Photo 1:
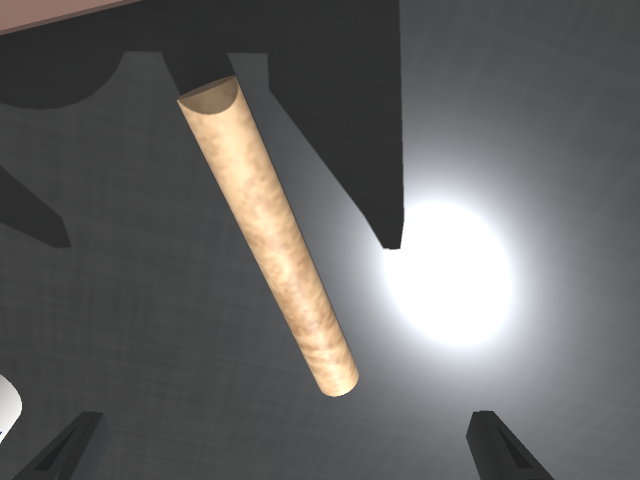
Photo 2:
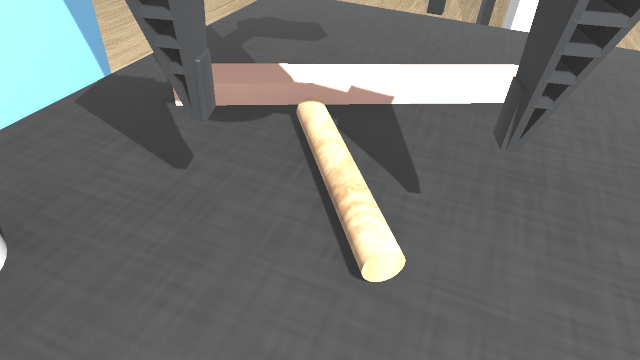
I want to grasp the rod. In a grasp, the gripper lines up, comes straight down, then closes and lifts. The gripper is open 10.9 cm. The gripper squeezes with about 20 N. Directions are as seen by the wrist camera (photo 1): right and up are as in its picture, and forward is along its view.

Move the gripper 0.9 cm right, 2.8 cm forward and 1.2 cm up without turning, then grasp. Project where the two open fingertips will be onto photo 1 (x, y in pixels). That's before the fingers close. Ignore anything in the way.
(172, 357) and (466, 357)

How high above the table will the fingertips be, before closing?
2.2 cm

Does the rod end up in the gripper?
No.

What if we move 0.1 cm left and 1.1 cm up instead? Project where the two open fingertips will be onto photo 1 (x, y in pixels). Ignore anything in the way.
(104, 388) and (464, 388)

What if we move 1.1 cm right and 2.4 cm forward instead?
(174, 395) and (477, 394)
